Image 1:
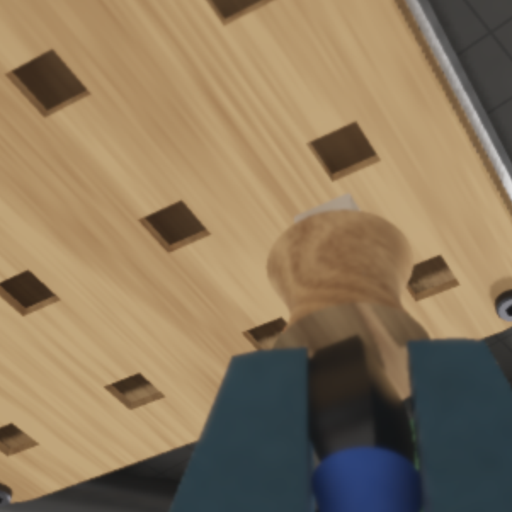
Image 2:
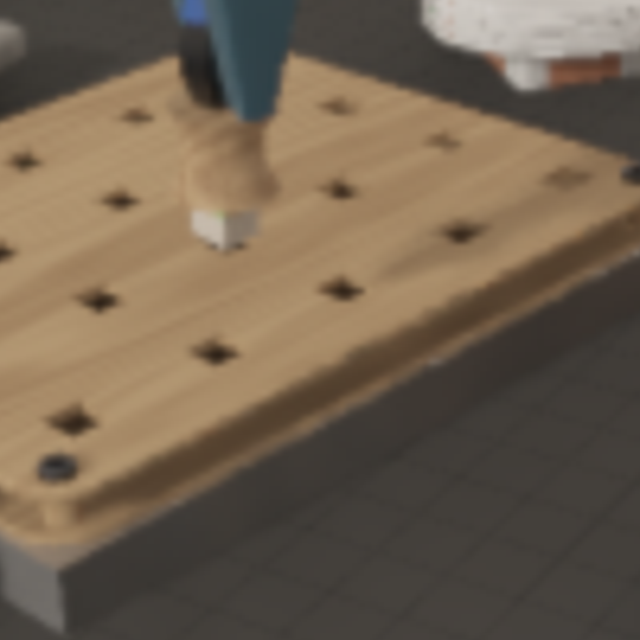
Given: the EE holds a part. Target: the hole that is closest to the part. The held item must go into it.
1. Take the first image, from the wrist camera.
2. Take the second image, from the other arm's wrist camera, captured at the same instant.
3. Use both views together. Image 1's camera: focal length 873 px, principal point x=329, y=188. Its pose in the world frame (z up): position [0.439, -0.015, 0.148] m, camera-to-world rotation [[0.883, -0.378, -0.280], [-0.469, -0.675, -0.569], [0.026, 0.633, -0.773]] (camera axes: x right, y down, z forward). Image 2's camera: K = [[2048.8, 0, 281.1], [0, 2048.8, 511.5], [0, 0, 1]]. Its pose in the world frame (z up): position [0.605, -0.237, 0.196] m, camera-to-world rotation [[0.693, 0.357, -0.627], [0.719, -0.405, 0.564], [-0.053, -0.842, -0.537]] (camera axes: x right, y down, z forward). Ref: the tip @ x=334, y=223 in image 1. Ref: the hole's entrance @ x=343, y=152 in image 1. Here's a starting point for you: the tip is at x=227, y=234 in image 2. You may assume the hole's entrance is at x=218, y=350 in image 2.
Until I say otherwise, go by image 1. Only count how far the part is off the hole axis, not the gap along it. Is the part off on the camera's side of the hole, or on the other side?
the camera's side
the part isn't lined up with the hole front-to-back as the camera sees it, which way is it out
forward, toward the camera
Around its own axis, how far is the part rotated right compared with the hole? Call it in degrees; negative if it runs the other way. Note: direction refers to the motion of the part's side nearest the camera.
2.1
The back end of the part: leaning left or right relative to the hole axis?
right
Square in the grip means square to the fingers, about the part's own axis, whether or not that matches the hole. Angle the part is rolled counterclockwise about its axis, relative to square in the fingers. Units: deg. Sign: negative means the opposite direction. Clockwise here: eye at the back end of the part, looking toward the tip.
22.5
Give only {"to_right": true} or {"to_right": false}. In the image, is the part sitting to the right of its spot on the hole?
{"to_right": false}
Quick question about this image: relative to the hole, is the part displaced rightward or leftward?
It's displaced leftward.
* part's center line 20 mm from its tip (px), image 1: x=353, y=369
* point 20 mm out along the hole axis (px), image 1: x=351, y=266
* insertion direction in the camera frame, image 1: [-0.03, -0.63, 0.77]
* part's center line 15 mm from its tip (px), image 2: x=223, y=132
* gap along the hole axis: 16 mm
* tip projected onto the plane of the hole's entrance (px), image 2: x=235, y=341
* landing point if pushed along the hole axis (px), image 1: x=330, y=133
